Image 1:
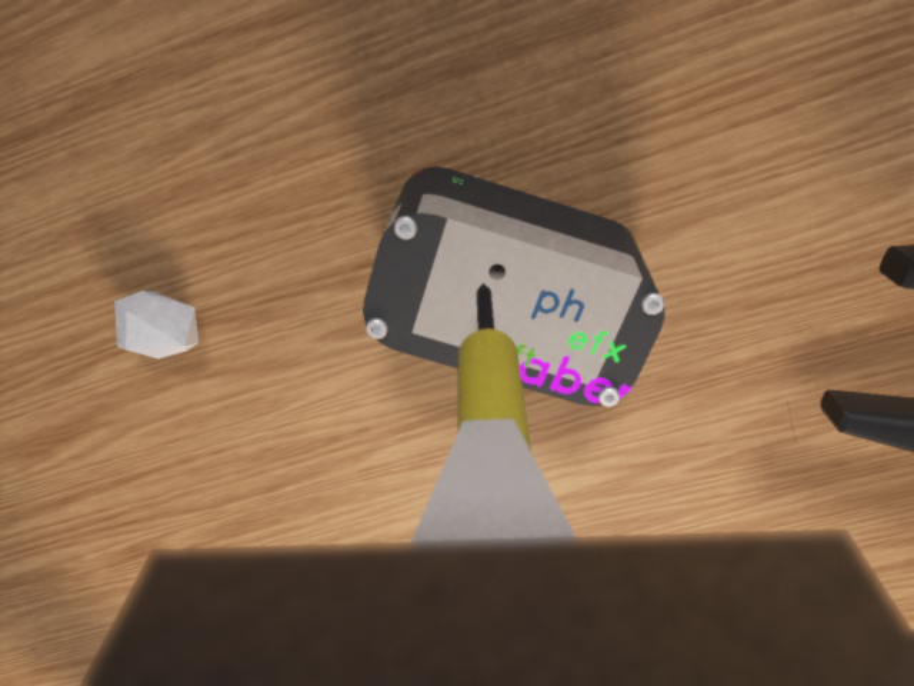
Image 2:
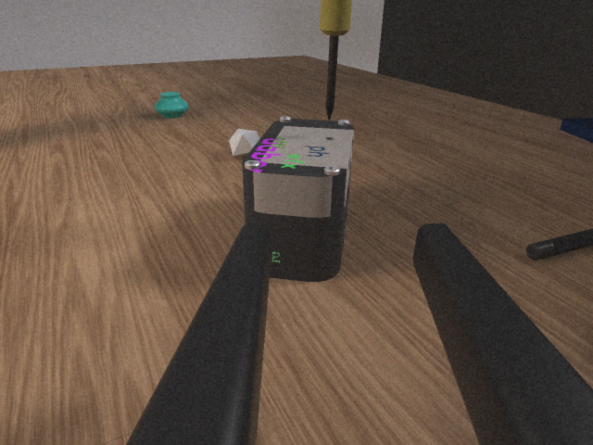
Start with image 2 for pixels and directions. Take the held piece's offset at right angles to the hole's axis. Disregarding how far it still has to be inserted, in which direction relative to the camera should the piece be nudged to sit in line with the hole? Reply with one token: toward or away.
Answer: toward
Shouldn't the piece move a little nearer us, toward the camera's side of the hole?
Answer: Yes
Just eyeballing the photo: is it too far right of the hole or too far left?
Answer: It's too far left.
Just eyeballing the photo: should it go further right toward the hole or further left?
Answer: It should go further right.
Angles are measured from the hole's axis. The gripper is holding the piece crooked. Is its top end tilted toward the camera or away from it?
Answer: toward
